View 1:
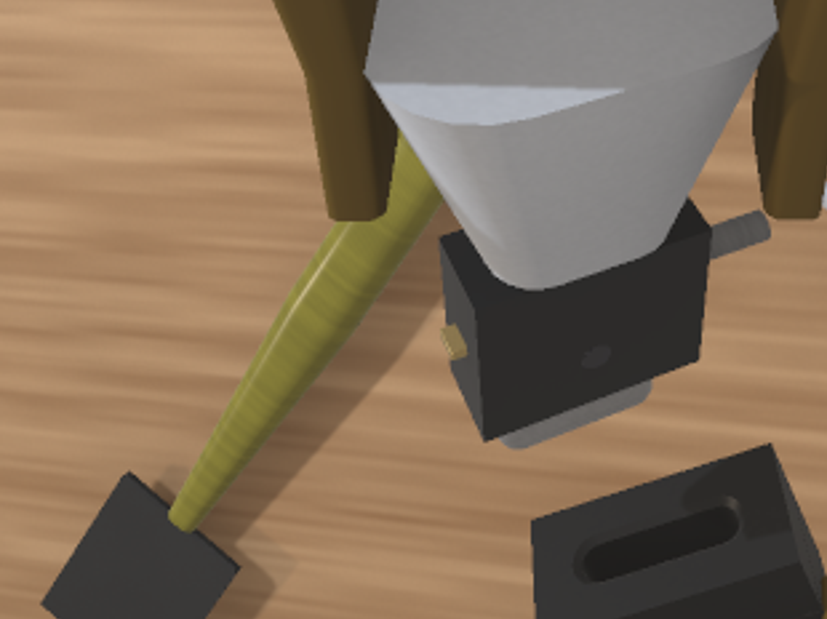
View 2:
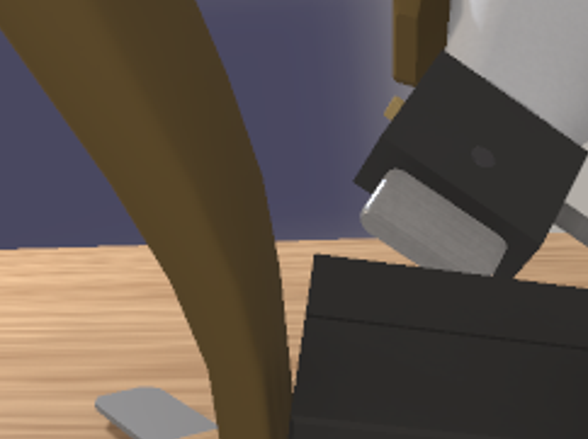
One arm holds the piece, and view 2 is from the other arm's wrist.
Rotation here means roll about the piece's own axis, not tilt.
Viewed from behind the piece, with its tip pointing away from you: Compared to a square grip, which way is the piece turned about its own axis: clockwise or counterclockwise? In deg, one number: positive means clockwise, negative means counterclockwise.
-24
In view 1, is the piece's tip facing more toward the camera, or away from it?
away
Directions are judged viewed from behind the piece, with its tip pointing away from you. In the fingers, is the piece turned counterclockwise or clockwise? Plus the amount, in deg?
24 degrees counterclockwise
